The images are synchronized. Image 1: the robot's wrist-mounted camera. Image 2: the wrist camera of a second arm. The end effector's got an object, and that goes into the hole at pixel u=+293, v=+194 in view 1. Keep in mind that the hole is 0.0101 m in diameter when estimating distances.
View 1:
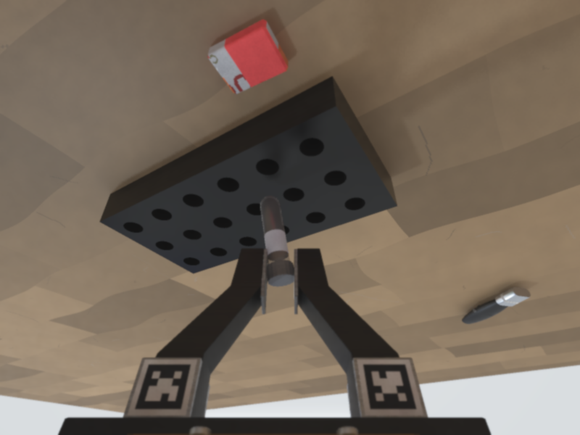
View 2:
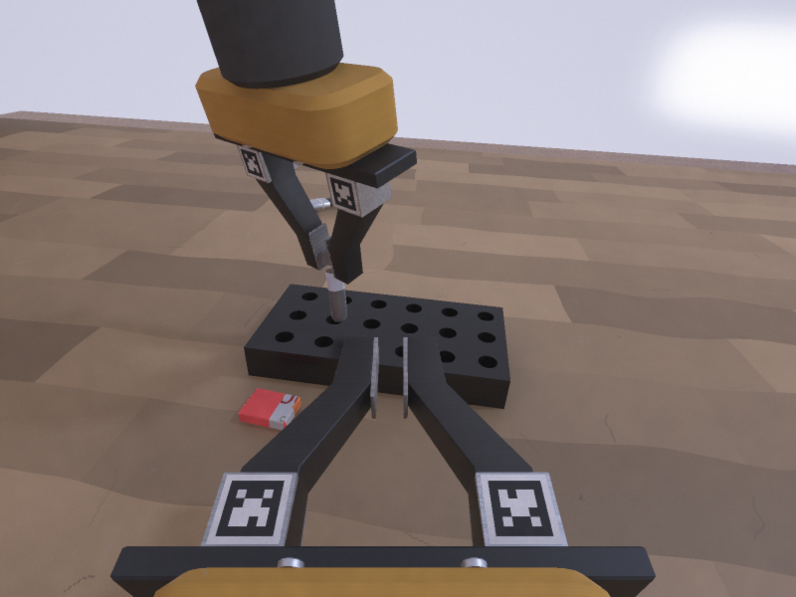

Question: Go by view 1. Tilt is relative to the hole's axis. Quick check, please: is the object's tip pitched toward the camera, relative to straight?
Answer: Yes

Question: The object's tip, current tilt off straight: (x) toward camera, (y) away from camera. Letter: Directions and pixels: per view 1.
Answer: x

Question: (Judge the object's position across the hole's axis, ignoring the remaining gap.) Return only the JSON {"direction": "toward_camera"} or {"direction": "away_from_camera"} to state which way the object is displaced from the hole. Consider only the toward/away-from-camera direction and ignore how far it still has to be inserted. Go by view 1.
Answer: {"direction": "toward_camera"}

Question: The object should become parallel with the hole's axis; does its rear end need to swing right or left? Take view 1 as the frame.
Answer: left

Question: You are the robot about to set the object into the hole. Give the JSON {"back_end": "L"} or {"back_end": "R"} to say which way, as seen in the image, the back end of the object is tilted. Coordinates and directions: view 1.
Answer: {"back_end": "R"}

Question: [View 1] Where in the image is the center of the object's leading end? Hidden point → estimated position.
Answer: (268, 198)

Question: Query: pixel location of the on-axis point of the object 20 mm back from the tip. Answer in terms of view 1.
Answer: (274, 235)

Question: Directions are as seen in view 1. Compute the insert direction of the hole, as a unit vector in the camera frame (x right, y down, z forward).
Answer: [0.00, -0.81, 0.59]

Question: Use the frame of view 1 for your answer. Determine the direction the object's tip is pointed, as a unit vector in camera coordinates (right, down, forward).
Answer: [-0.16, -0.82, 0.55]

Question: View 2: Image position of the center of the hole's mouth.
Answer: (334, 319)

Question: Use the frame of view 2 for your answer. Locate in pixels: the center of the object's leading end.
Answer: (340, 321)

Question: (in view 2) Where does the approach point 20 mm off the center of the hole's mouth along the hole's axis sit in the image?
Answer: (333, 289)

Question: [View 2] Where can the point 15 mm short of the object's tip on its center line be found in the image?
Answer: (337, 296)

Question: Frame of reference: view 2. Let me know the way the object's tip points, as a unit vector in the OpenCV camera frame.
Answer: [0.05, 0.92, 0.40]

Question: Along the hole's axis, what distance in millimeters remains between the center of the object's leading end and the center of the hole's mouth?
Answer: 7 mm

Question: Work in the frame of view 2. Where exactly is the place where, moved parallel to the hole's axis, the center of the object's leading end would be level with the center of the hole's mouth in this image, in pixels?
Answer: (340, 331)

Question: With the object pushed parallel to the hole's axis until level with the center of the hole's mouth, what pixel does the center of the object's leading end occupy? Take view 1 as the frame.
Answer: (269, 186)

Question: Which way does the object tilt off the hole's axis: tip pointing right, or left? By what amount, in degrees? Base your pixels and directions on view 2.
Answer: 4° right

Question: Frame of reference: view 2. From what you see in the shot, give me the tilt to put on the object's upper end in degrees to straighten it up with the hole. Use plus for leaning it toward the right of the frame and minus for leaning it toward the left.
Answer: 4°
